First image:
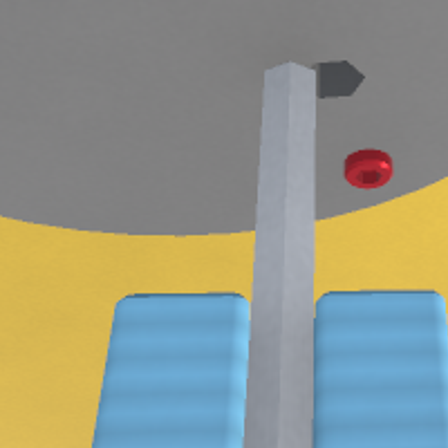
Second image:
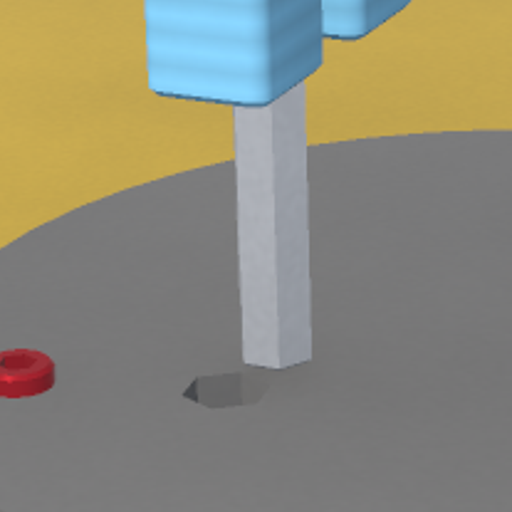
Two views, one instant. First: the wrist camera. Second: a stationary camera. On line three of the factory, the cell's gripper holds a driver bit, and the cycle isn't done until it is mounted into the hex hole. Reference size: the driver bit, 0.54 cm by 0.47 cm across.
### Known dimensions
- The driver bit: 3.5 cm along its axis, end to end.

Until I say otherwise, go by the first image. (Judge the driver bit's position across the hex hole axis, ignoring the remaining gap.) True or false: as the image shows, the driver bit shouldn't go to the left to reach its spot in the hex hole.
True
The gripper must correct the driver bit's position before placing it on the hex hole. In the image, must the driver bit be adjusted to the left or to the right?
To the right
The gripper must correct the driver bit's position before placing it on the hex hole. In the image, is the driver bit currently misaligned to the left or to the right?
To the left
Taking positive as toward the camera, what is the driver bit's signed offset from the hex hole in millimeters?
+2.0 mm
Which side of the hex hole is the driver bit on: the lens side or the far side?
the lens side
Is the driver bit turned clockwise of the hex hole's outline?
No.
